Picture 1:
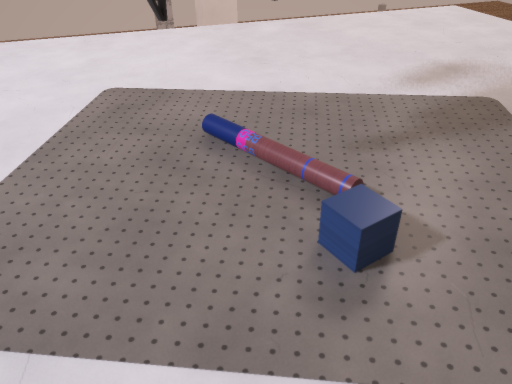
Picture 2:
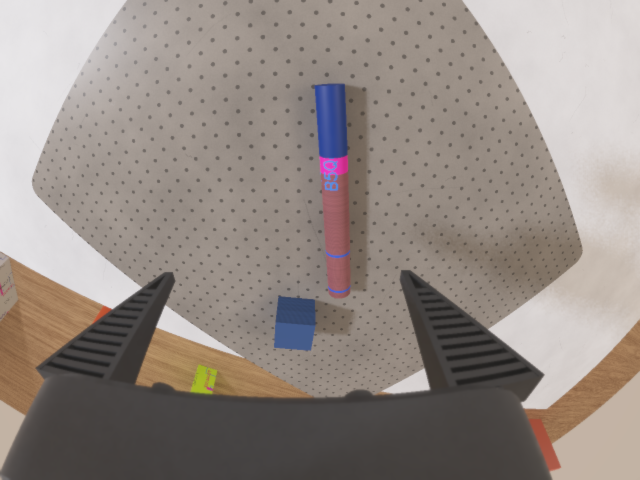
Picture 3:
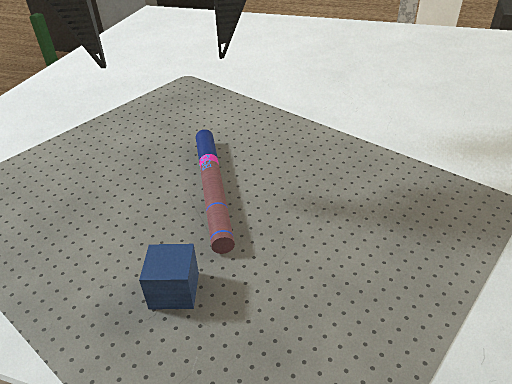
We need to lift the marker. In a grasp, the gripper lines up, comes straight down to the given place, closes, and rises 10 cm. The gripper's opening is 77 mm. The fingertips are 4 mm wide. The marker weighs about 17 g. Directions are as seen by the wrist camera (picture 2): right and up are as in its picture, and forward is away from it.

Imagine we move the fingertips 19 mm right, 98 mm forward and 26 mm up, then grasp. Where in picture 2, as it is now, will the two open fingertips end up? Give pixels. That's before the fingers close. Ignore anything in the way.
[269, 218] and [391, 217]

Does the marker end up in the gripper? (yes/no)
yes

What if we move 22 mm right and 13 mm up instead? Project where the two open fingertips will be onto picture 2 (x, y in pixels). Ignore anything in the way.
[233, 240] and [460, 237]

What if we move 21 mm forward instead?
[196, 271] and [387, 269]

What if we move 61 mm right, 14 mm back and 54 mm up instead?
[357, 99] and [560, 123]
